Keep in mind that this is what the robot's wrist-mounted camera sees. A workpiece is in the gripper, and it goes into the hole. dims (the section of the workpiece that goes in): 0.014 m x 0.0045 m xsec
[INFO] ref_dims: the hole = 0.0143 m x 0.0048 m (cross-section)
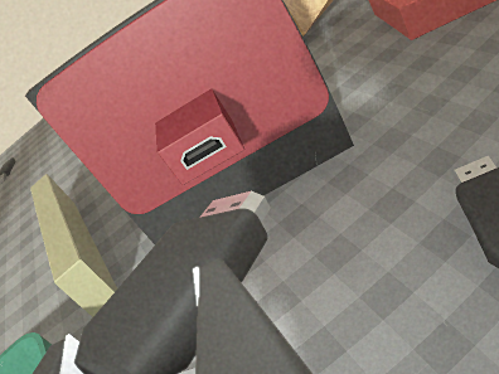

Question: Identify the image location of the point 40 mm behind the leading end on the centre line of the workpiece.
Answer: (123, 356)
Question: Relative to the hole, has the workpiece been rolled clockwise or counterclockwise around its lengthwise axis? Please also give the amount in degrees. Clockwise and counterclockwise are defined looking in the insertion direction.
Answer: Counterclockwise, 1.9°
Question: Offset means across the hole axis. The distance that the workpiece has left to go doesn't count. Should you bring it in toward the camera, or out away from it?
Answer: Out away from it
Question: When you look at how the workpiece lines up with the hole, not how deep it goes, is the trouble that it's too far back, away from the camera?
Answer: No
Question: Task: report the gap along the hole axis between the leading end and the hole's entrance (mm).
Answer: 61.6 mm
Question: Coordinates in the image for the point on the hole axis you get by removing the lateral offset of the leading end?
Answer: (230, 276)
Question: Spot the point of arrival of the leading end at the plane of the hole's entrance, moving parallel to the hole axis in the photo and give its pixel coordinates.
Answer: (202, 96)
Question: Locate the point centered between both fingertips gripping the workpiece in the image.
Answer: (149, 324)
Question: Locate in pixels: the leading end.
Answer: (237, 204)
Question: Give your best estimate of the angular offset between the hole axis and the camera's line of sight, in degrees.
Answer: 27.9°
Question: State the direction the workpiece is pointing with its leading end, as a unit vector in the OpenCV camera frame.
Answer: [0.54, -0.59, 0.60]
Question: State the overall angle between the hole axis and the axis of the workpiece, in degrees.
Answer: 34.1°
